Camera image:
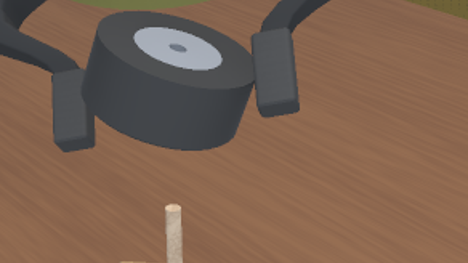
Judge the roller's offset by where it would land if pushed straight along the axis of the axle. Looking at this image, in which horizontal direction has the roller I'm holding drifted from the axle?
To the left.

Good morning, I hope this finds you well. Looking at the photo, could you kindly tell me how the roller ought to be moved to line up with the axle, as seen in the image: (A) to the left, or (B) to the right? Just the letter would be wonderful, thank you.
B

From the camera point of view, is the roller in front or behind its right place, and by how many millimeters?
Behind, 13 mm

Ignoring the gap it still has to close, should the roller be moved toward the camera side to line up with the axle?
Yes

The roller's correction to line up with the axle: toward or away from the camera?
Toward

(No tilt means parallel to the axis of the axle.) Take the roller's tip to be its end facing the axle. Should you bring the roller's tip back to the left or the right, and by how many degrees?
The right, 18°

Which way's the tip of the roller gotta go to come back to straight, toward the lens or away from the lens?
Toward
